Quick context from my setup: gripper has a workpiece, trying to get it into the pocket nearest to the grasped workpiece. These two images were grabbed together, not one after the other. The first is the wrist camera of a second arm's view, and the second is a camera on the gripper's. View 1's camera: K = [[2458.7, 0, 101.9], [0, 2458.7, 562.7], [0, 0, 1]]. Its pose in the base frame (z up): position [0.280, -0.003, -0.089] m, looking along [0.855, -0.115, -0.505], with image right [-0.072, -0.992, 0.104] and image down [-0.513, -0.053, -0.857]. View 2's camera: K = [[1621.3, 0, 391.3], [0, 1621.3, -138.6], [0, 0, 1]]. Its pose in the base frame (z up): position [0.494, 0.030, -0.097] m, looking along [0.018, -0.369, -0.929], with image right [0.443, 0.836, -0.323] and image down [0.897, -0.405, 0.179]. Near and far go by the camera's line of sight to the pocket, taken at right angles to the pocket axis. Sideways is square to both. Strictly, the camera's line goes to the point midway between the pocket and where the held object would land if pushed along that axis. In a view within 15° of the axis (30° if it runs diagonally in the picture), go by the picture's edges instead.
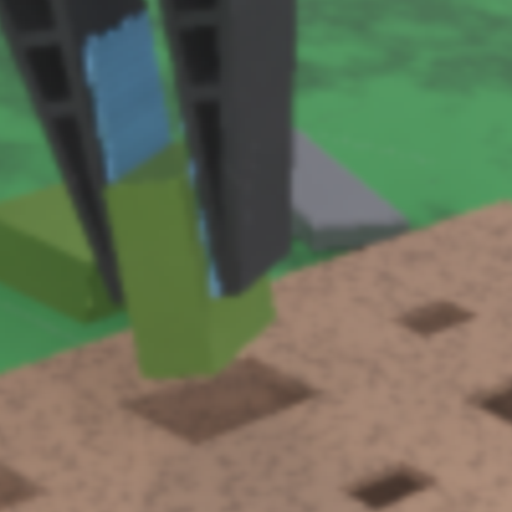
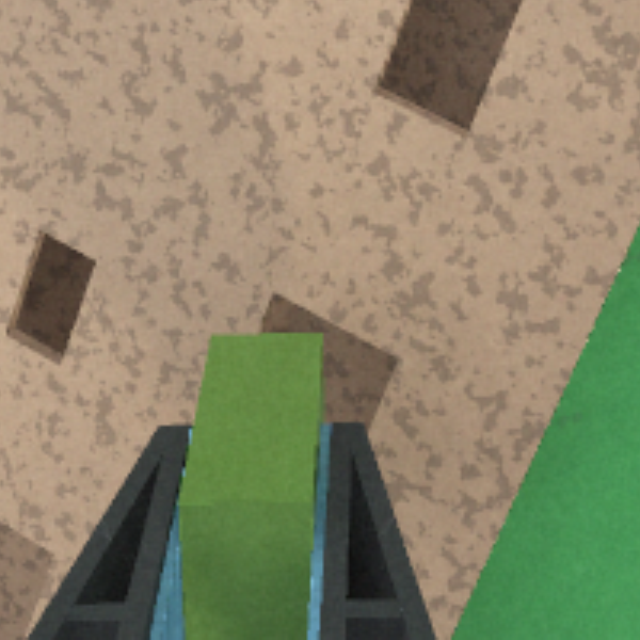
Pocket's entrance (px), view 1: (222, 399)
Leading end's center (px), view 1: (210, 349)
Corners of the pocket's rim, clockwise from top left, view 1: (117, 404), (249, 355), (325, 393), (194, 445)
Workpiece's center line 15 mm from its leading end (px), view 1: (188, 224)
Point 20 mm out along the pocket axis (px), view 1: (245, 243)
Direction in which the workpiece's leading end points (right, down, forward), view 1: [0.19, 0.92, 0.35]
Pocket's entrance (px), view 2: (291, 433)
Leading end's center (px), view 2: (270, 444)
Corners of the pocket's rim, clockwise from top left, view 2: (273, 291), (398, 358), (310, 571), (192, 503)
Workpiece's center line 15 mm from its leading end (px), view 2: (257, 560)
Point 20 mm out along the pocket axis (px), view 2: (192, 565)
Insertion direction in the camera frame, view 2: [0.32, -0.18, 0.93]
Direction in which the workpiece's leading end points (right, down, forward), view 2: [-0.01, -0.23, 0.97]
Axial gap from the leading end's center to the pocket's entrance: 7.6 mm
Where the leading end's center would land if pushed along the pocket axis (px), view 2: (304, 399)
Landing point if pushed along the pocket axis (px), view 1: (202, 407)
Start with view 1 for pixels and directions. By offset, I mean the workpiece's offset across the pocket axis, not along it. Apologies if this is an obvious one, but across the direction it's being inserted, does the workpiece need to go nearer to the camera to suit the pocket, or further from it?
further
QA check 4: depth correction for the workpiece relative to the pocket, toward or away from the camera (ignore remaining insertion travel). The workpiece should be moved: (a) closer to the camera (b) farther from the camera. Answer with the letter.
b
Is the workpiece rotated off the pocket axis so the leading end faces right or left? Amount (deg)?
Right, 18°
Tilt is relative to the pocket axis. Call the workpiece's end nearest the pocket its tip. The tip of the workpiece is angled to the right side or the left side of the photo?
It is angled to the right side.
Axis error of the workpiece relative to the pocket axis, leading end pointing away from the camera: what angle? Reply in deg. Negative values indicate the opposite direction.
-8
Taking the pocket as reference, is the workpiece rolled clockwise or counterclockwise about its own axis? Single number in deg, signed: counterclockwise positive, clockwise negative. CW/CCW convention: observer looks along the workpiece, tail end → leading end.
+21
